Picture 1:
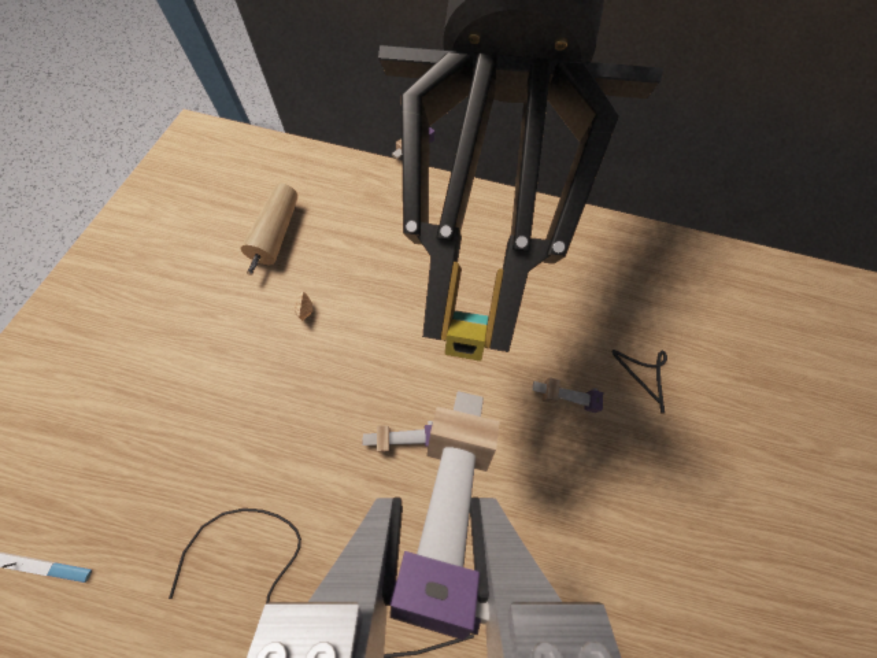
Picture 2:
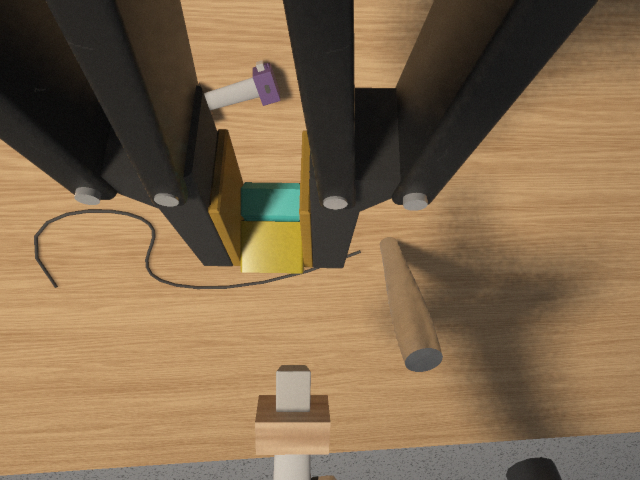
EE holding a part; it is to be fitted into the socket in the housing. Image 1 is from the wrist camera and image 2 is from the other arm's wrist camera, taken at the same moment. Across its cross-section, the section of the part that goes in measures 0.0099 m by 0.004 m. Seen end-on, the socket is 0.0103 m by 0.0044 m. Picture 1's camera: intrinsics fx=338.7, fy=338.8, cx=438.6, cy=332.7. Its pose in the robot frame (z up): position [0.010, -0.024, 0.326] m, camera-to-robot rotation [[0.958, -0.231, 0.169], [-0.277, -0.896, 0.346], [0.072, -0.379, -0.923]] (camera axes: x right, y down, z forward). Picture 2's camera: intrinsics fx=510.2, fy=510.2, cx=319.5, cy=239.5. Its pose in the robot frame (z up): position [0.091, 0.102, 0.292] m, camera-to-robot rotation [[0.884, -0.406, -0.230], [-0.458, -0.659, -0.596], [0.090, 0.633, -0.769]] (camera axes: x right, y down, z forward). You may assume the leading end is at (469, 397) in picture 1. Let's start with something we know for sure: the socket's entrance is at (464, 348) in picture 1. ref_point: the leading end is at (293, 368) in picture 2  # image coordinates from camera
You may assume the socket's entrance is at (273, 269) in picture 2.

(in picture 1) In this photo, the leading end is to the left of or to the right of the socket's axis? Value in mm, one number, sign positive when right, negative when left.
5.8

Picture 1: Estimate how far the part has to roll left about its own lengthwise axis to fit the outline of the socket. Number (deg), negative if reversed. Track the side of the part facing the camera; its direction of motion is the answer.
3

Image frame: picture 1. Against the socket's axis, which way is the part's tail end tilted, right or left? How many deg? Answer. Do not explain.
0°

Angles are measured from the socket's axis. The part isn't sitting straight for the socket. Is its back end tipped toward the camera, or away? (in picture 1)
Away

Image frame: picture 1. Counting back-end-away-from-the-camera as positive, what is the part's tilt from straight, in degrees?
7 degrees

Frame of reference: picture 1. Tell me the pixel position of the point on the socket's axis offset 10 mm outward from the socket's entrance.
(461, 362)

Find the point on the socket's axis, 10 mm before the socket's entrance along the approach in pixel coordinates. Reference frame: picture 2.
(273, 304)

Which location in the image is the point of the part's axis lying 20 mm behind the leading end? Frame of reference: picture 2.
(292, 430)

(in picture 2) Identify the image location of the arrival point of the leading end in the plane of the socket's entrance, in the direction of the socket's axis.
(294, 269)

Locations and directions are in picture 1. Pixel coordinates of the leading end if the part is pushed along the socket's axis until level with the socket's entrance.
(477, 352)
